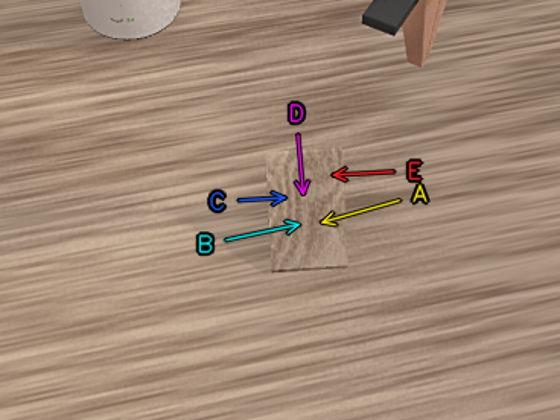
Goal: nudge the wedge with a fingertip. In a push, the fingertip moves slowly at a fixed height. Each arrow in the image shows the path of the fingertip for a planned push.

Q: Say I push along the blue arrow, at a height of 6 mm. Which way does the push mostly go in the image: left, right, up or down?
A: right

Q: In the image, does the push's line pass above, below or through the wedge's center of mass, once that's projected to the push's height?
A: Above it

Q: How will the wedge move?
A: It slides, and turns clockwise by about 25° (seen from above).
